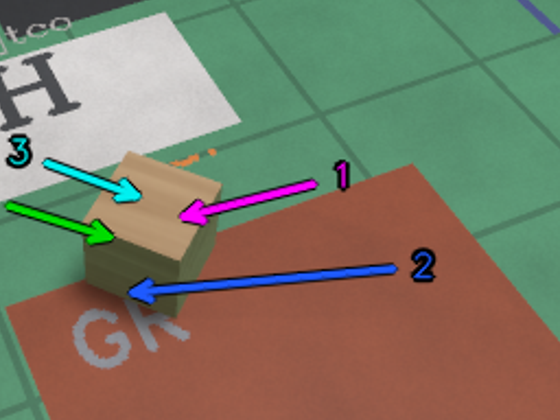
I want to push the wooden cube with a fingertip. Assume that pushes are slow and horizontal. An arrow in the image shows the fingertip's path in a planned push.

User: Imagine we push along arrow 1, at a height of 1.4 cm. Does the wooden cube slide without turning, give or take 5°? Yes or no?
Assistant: Yes
